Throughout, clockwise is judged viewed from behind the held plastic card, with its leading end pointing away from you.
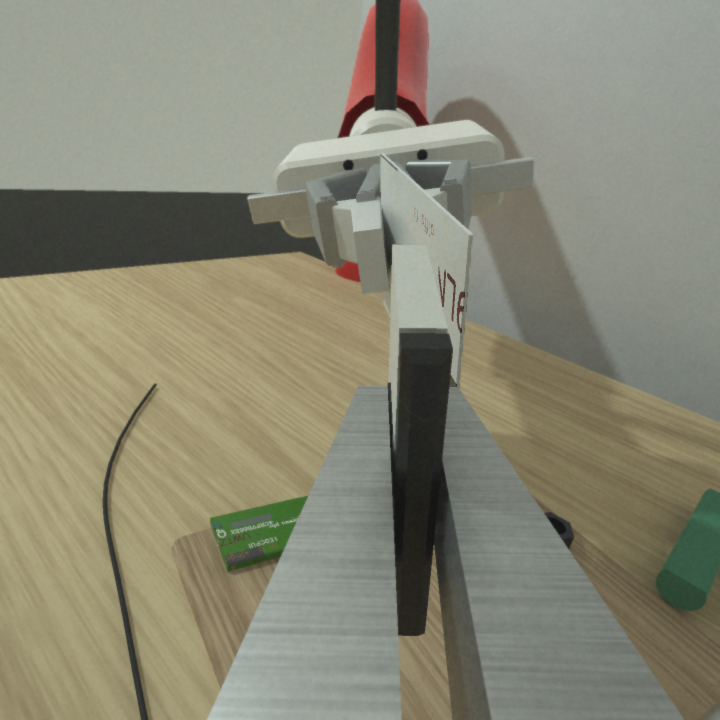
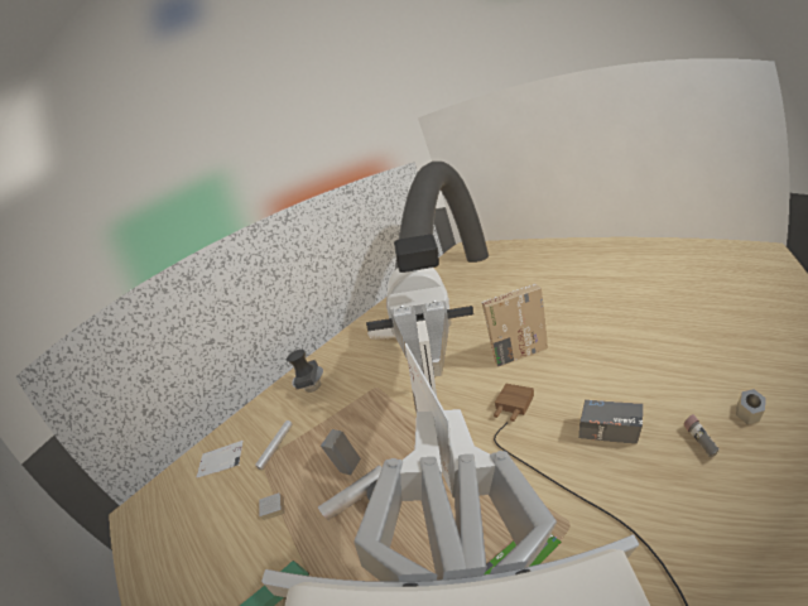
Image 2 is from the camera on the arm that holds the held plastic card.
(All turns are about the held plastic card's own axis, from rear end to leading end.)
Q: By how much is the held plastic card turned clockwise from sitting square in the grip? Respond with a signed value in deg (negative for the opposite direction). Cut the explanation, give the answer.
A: -6.3
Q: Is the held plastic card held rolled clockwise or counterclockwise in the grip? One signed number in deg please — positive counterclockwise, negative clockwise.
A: 6.3
